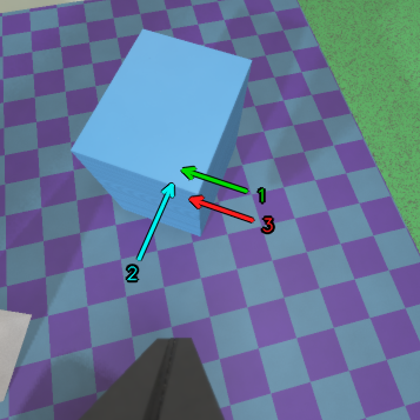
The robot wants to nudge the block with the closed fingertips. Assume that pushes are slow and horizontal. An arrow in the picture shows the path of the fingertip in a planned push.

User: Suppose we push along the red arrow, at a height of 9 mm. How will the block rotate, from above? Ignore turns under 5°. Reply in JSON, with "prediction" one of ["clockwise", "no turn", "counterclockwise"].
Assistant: {"prediction": "clockwise"}
